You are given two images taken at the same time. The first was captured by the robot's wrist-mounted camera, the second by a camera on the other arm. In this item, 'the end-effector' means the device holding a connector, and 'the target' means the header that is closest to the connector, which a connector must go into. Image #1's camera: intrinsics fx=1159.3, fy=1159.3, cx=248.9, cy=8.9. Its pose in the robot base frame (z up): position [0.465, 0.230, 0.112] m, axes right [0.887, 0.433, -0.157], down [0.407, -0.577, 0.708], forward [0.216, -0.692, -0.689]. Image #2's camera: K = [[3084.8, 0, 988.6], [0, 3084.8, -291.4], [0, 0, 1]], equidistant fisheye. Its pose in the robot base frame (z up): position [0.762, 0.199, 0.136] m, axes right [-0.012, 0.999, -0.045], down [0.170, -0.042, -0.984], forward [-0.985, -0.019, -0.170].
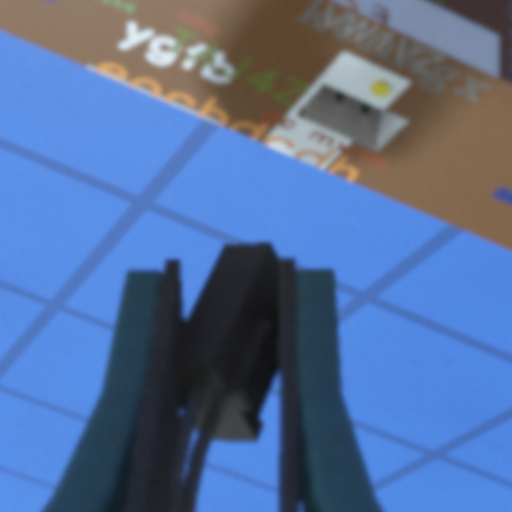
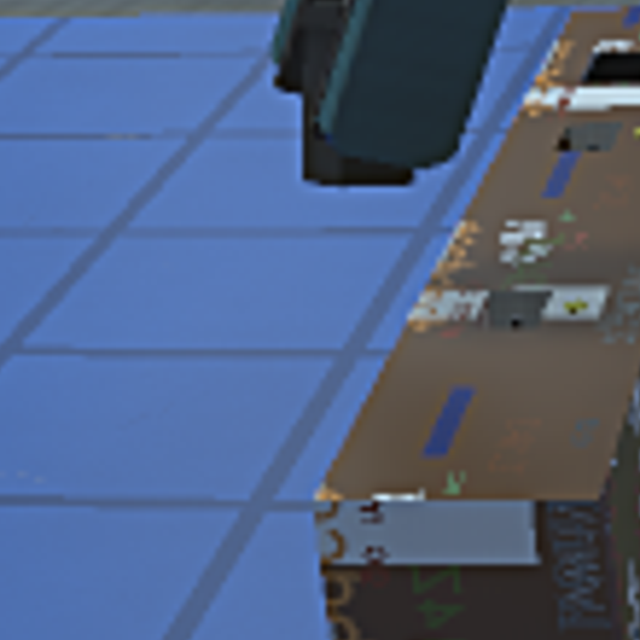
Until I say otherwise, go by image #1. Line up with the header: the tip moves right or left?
Right
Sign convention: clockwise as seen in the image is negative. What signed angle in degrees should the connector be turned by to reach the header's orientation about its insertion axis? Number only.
37
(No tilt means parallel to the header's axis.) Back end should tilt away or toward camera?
away
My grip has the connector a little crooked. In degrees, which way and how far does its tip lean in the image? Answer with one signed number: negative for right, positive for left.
-11°
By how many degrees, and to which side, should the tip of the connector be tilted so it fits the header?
11° to the left
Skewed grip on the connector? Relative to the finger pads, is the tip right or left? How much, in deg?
Right, 18°
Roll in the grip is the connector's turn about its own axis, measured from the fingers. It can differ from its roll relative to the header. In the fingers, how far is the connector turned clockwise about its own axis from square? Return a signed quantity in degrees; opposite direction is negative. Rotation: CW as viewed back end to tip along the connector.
-22
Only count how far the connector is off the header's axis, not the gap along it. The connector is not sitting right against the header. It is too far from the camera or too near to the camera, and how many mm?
Too far from the camera, by 11.7 mm.
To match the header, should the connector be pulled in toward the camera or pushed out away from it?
Pulled in
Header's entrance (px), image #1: (350, 118)
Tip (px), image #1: (265, 273)
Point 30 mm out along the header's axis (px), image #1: (315, 399)
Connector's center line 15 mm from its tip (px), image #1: (211, 392)
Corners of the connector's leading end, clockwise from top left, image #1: (224, 242), (272, 238), (306, 304), (259, 306)
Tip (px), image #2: (359, 183)
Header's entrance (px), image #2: (512, 310)
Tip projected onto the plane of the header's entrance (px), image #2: (372, 308)
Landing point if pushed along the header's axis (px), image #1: (282, 177)
